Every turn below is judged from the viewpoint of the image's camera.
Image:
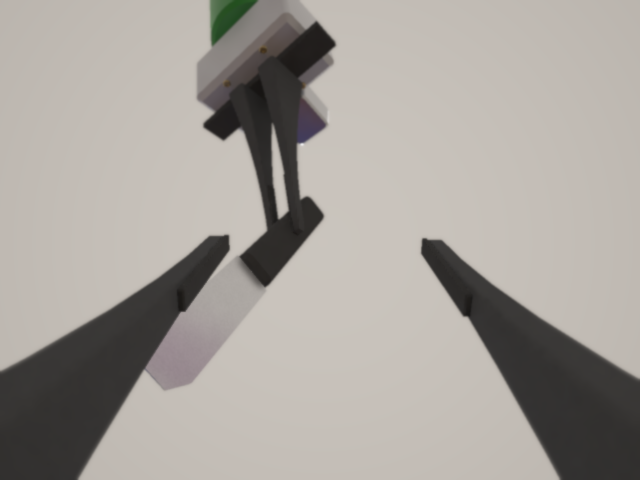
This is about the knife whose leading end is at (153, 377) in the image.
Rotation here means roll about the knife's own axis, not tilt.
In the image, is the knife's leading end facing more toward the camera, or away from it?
toward
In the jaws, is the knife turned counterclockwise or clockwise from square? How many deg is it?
3° counterclockwise
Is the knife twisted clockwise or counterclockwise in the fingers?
counterclockwise
